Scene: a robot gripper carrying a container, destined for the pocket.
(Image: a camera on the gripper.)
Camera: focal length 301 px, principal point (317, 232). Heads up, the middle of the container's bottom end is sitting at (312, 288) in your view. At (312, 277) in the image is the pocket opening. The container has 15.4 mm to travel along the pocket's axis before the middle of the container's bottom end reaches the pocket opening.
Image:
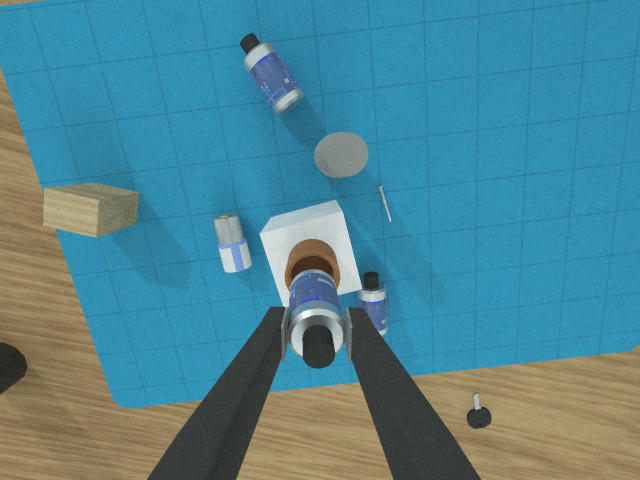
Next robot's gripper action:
Swing the container's tail end 2° left and 3° toward the camera, pivoting on its leading end. Shift the container 1.1 mm toward the camera. Then guide it straight in.
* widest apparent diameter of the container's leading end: 39 px
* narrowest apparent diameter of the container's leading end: 35 px
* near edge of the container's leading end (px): (312, 271)
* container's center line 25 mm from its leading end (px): (314, 310)
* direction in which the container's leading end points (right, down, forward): [-0.06, -0.29, 0.96]
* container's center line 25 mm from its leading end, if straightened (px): (313, 308)
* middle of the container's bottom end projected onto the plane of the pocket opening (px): (312, 279)
